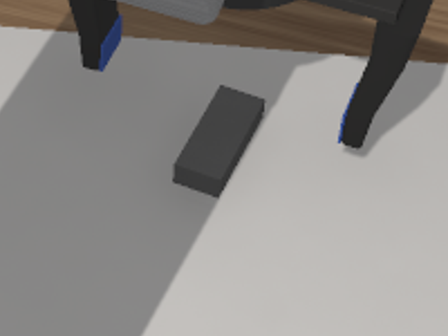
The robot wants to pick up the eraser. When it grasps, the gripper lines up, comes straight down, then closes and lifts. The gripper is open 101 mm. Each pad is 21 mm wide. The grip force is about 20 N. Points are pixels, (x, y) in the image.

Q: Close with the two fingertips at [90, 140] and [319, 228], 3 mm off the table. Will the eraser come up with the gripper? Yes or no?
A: Yes
